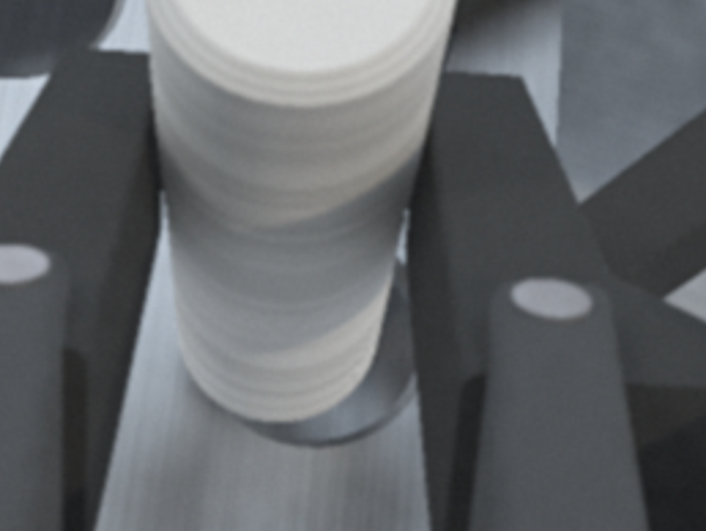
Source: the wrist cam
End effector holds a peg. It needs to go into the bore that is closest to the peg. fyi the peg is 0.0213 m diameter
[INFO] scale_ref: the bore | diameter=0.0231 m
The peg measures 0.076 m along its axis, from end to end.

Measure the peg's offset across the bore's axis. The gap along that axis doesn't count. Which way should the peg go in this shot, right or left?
It should go right.
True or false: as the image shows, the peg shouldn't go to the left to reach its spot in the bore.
True
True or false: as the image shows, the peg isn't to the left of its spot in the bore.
False
